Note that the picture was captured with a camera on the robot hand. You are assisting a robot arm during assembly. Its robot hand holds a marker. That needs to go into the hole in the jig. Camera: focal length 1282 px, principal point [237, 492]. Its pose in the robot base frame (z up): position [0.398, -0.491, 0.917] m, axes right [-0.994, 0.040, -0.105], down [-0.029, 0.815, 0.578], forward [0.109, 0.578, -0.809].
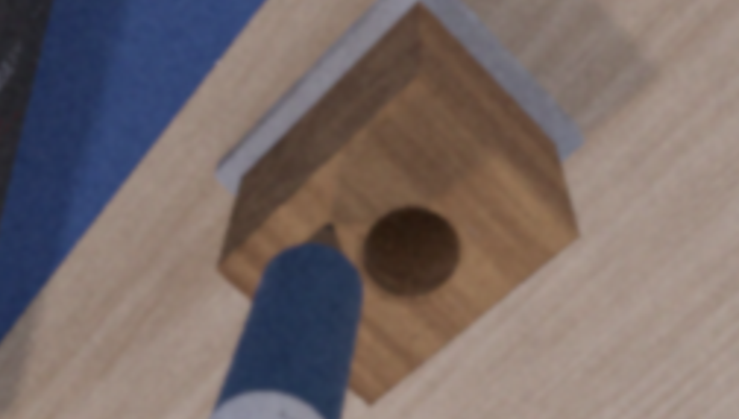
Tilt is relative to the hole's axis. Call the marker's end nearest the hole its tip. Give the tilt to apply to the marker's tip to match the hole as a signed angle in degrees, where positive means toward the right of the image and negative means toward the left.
-3.0°
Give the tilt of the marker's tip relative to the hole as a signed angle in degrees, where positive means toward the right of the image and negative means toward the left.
+3.0°
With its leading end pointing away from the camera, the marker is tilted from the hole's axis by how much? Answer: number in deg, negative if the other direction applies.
+3.0
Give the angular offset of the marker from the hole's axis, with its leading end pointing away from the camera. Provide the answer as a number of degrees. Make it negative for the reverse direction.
+3.0
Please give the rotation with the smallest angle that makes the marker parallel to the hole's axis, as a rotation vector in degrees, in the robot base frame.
[-3, -3, 0]
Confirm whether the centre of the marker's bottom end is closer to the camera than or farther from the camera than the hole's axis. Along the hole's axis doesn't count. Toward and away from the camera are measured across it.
closer
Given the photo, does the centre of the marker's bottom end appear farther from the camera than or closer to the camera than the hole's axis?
closer
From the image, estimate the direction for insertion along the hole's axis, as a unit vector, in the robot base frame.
[0.00, 0.00, -1.00]
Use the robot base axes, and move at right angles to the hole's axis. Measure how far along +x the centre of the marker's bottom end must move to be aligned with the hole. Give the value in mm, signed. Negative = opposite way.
-15.2
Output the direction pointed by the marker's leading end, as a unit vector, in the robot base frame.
[-0.05, 0.05, -1.00]
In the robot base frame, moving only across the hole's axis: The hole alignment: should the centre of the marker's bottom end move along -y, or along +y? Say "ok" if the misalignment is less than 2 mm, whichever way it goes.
+y
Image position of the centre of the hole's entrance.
[411, 255]
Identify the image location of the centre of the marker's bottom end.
[329, 227]
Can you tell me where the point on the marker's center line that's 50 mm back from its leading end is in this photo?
[296, 346]
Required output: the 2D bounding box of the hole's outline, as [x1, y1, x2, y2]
[361, 209, 460, 300]
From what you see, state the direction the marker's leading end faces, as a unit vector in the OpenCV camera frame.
[0.16, -0.53, 0.83]
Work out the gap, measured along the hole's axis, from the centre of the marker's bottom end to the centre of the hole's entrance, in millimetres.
1.6 mm
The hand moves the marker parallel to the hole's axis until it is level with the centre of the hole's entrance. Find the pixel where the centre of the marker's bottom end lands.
[329, 223]
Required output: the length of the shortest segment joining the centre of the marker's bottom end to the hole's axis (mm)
16.4 mm
